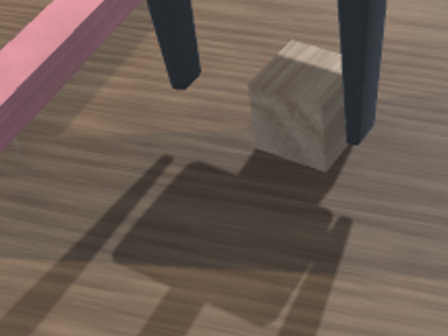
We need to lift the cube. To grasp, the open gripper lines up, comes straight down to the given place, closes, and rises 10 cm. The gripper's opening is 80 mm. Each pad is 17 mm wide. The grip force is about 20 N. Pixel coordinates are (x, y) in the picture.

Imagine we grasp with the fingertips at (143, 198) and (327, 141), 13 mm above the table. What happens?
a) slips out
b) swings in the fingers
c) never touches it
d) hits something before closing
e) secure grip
d
